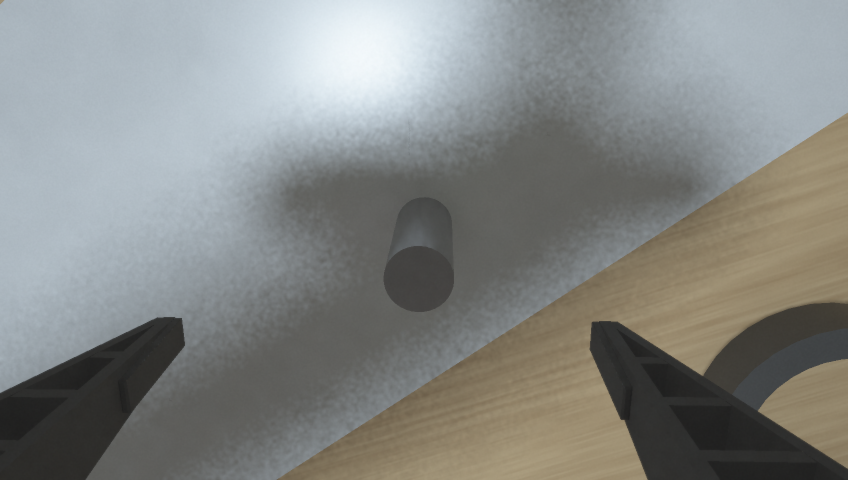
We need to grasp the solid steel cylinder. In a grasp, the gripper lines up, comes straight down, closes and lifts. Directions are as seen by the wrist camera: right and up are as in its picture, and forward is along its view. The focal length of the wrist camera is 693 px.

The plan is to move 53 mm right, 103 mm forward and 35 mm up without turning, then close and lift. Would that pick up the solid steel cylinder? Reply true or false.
false

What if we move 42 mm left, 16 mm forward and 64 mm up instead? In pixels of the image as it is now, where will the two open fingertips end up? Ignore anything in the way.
(40, 68) and (405, 68)
